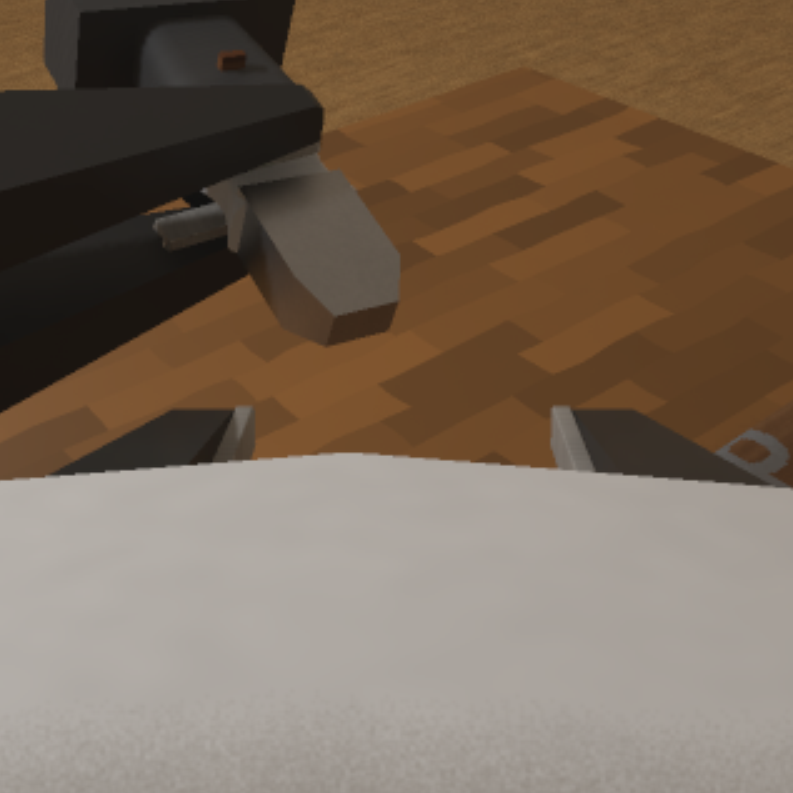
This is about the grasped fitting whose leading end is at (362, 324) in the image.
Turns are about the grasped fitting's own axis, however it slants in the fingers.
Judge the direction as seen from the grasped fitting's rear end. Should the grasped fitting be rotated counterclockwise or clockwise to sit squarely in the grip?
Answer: Clockwise
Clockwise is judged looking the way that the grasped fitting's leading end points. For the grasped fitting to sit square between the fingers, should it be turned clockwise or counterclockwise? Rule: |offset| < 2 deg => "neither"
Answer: Clockwise
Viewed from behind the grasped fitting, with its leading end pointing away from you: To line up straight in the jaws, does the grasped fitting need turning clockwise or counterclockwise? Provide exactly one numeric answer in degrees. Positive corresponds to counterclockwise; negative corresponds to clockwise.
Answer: -8
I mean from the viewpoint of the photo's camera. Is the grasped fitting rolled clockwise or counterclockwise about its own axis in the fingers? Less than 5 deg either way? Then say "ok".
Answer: Clockwise
